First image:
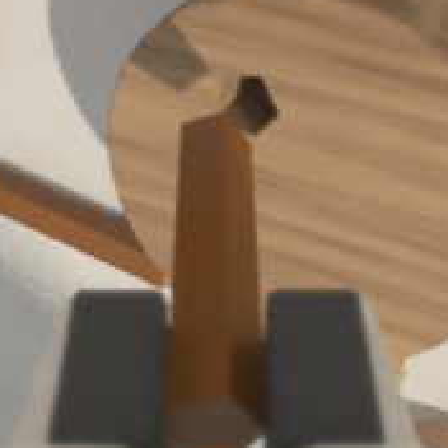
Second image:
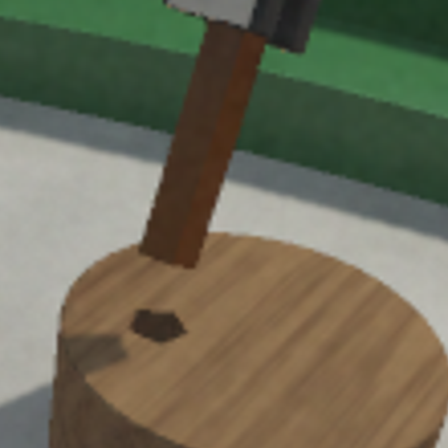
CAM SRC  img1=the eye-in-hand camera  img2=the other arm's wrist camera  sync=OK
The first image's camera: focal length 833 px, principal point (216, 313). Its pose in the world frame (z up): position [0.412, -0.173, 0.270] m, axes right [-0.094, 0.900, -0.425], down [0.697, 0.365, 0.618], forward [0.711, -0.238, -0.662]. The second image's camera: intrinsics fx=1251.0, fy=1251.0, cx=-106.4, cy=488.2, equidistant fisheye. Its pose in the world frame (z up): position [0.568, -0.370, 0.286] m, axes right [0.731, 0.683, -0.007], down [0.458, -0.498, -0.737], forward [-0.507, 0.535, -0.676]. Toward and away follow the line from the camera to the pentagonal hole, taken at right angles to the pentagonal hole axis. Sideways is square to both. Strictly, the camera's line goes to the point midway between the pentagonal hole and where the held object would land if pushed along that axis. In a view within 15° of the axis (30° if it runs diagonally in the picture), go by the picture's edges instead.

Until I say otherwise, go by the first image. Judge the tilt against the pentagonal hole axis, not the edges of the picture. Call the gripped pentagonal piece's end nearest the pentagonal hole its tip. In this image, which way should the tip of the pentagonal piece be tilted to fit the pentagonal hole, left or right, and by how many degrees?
Right, 20 degrees
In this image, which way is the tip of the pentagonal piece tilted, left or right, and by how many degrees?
Left, 20 degrees
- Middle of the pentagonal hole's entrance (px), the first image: (246, 104)
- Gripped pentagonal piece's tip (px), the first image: (212, 143)
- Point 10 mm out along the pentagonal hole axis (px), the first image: (219, 135)
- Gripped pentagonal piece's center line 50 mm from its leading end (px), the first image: (211, 412)
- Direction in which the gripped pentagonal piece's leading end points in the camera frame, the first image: [0.00, -0.68, 0.73]
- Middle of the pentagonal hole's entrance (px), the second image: (157, 325)
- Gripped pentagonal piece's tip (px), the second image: (164, 259)
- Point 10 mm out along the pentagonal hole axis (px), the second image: (164, 277)
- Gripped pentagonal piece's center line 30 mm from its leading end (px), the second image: (217, 89)
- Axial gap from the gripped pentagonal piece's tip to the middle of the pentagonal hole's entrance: 13 mm
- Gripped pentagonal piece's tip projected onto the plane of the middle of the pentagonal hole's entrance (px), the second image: (155, 323)
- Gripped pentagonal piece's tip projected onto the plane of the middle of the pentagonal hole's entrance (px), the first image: (249, 101)
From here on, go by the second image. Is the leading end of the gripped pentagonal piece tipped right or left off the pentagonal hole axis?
Left
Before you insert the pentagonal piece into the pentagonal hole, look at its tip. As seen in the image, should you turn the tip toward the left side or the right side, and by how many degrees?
The right side, 10 degrees
